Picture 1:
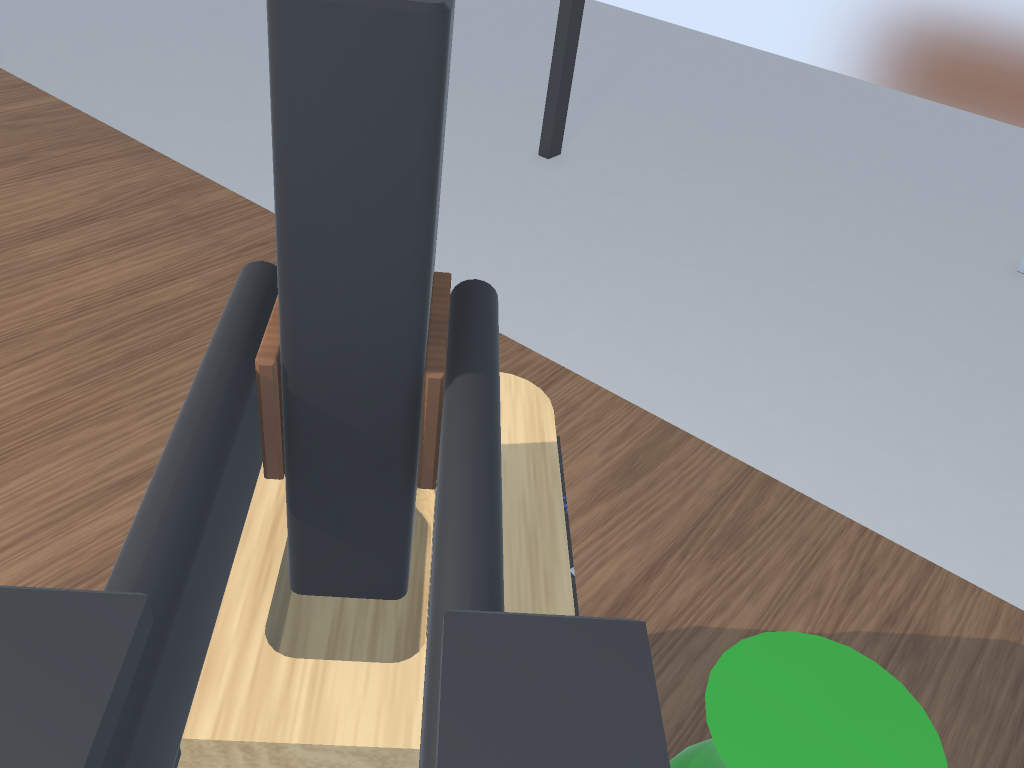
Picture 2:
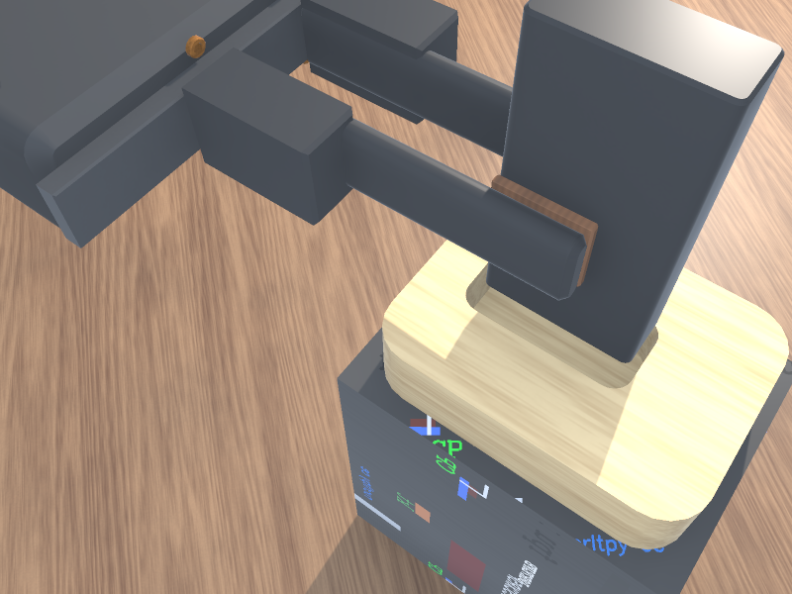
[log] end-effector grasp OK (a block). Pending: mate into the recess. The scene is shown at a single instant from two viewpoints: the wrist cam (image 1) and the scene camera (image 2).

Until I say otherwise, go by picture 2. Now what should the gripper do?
It's lined up and straight, so push it straight in.
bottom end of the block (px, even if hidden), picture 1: (362, 502)
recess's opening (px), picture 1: (360, 540)
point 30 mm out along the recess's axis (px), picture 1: (365, 388)
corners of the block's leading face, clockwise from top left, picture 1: (330, 423), (417, 430), (401, 600), (293, 593)
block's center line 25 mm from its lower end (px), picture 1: (366, 371)
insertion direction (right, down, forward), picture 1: [-0.12, 0.80, 0.58]
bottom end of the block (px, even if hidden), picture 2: (569, 300)
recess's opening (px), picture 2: (560, 313)
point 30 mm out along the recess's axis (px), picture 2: (582, 238)
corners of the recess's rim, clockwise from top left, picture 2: (506, 240), (666, 328), (621, 396), (457, 299)
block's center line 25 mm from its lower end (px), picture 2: (589, 235)
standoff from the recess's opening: 0.69 cm
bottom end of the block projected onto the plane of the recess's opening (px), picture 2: (565, 316)
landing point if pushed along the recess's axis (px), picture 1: (361, 534)
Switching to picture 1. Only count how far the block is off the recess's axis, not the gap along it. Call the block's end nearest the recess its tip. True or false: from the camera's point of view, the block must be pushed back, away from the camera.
False
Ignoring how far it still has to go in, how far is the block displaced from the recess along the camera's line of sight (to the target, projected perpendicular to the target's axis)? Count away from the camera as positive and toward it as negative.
+1.4 mm
